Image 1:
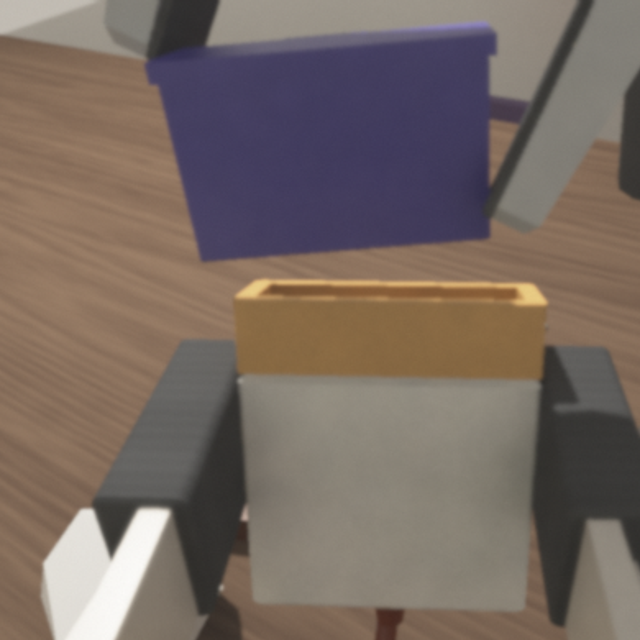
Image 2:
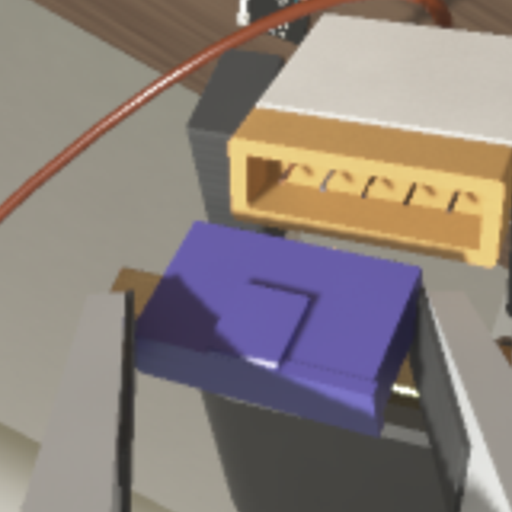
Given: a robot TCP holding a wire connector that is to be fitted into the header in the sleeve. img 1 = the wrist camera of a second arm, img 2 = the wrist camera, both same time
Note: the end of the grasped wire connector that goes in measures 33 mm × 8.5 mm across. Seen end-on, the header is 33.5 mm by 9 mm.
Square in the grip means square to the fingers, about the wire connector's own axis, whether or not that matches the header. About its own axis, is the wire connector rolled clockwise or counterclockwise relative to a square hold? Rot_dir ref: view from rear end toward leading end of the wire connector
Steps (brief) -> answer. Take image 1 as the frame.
Across its leading end, its midline runs from x=208, y=249 to x=485, y=226
Square in the fingers, that would run from x=218, y=236 to x=486, y=239
So it's rolled about 14° counterclockwise
Answer: Counterclockwise
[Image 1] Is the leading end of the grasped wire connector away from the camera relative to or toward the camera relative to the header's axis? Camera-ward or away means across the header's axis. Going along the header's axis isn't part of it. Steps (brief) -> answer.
Image 1: leading end at x=346, y=238, header at x=391, y=291
Image 2: leading end at x=308, y=261, header at x=360, y=201
Let g be the gap along the axis, d the offset away from image 1's camera, and s the offset to the right in image 1
s ≈ -5.5 mm
In image 1 it looks 6.2 mm out along the axis: 0.98 g + 0.19 d + 0.01 s = 6.2
In image 2 it looks 10.5 mm out along the axis: 0.59 g - 0.73 d - 0.36 s = 10.5
Solving: g = 7.5 mm, d = -5.6 mm
Answer: Toward
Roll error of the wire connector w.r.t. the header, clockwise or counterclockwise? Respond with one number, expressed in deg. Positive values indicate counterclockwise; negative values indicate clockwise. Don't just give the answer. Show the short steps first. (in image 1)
Across its leading end, its midline runs from x=208, y=249 to x=485, y=226
Matched to the header, that would run from x=210, y=246 to x=486, y=229
So it's rolled about 3° counterclockwise
Answer: 3
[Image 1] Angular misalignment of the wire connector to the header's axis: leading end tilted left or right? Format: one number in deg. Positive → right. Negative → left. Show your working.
Leading end at x=346, y=238
20 mm back along its center line: x=324, y=54
If it were straight, that would be at x=343, y=52
The difference has a component of 17.6 px left
At about 9.43 px/mm, that's 17.6 / 9.43 = 1.9 mm
Its rear end leans asin(1.9 / 20) = 5° that way, so its leading end points right
Answer: 5
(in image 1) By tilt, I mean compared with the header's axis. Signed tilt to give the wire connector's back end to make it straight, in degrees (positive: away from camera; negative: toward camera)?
+15°
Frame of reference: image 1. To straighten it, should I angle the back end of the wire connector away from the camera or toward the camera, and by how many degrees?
Away from the camera, 15 degrees
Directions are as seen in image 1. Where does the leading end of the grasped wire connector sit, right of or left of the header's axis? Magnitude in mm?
5.5 mm left
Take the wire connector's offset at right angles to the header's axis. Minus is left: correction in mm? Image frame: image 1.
5.5 mm
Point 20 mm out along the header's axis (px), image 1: x=392, y=127
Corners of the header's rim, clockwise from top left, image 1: x=255, y=296, x=270, y=283, x=517, y=287, x=525, y=300
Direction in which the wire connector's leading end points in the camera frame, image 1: [0.08, 0.83, 0.55]
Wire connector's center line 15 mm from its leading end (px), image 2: x=266, y=346
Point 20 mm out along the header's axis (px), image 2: x=316, y=285
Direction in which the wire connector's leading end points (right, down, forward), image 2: [0.41, -0.72, 0.57]
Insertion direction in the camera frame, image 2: [0.36, -0.53, 0.76]
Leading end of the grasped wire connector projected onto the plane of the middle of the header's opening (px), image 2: x=325, y=232
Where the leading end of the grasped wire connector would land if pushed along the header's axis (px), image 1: x=347, y=300
